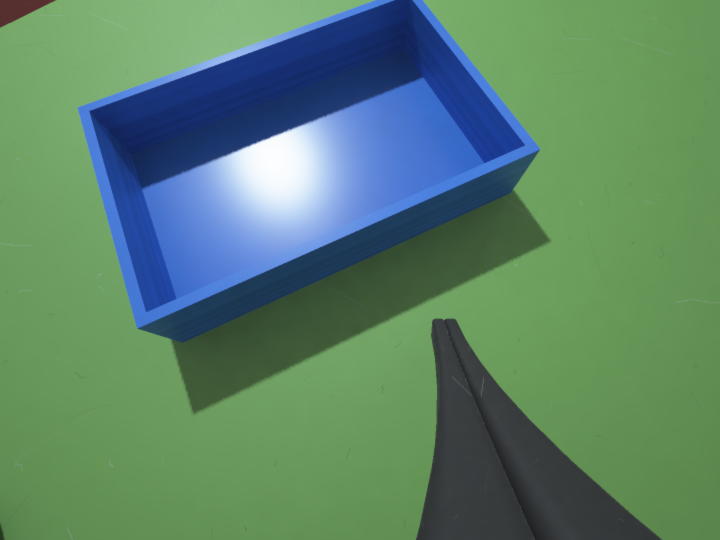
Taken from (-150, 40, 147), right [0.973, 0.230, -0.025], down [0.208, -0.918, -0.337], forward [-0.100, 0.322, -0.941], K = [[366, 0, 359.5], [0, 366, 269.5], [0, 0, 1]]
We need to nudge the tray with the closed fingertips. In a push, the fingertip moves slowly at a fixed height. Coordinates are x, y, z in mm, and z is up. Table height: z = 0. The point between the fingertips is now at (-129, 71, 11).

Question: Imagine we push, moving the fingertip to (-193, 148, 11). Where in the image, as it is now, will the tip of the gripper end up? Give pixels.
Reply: (329, 133)

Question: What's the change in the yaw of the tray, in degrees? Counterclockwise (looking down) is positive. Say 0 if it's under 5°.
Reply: 18
